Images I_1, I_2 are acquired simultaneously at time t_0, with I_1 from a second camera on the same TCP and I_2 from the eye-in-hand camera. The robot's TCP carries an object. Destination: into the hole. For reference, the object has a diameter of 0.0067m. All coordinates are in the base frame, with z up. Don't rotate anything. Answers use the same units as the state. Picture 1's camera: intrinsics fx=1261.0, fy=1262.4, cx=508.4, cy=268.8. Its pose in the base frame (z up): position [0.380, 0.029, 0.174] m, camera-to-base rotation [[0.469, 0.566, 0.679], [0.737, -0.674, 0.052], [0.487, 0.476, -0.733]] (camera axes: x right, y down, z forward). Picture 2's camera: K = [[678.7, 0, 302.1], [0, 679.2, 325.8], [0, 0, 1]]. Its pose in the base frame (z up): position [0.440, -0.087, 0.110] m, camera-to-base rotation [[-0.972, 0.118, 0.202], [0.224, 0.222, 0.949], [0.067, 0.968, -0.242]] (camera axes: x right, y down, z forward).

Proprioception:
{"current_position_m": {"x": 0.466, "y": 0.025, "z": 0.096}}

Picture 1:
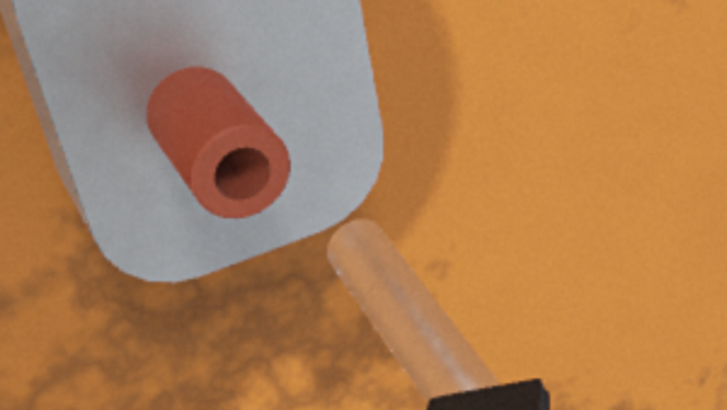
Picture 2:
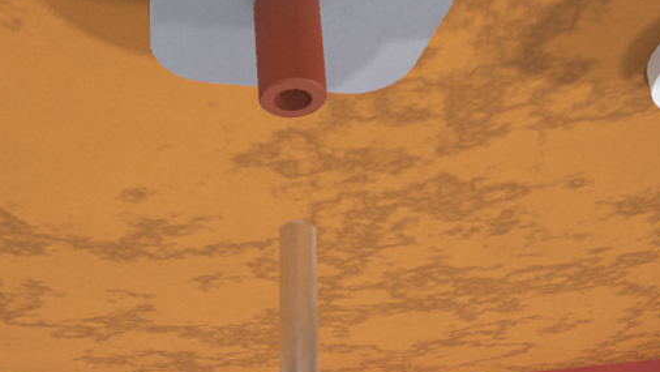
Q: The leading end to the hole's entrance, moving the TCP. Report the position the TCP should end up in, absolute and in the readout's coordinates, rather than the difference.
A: {"x": 0.464, "y": 0.020, "z": 0.073}
